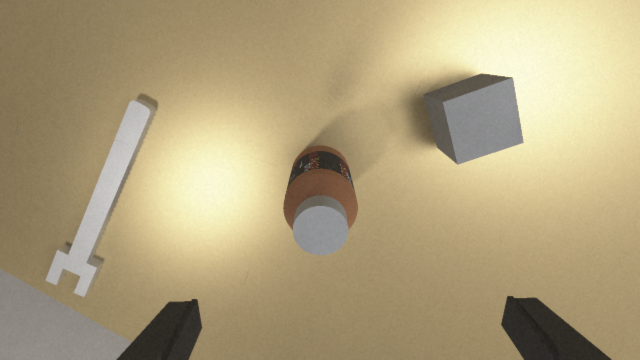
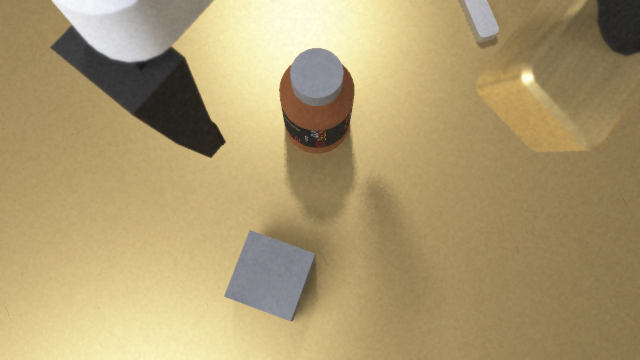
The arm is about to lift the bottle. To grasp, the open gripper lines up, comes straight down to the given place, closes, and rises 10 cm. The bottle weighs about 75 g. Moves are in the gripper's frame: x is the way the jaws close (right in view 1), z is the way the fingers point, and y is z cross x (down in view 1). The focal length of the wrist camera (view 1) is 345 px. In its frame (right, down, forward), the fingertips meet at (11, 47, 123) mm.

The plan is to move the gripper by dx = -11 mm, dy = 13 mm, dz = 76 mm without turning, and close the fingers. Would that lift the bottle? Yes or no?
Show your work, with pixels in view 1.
Open fingertips: (226, 238) and (413, 236)
Their height above the table: 65 mm
Way in: clear.
The fingers overlap it by 22 mm from their tips.
They meet a corner or a slope.
That's too steep for friction to hold.
Answer: No

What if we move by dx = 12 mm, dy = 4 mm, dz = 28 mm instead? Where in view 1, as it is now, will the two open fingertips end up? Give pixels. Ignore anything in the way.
(249, 273) and (496, 270)

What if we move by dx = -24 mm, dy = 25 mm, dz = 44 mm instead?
(188, 290) and (403, 288)

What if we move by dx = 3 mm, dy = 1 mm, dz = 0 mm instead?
(210, 315) and (512, 312)
